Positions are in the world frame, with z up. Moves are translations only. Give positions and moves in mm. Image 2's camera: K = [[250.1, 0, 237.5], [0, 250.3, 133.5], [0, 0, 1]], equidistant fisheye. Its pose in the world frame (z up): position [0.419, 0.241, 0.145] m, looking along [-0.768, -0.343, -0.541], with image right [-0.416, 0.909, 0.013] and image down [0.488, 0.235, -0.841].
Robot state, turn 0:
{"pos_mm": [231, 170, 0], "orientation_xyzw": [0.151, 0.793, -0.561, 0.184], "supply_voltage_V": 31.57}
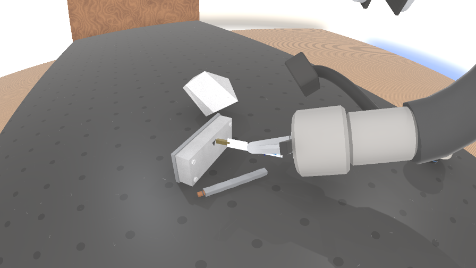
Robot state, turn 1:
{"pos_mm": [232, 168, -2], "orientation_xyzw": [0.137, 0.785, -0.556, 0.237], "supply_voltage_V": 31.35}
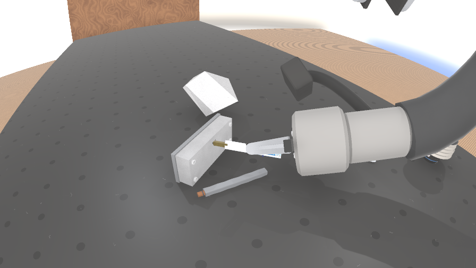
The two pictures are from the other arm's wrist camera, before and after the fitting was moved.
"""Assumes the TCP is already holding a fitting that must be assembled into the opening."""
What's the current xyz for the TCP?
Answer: [232, 168, -2]
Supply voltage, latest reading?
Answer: 31.35 V
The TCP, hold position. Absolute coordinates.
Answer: [232, 168, -2]
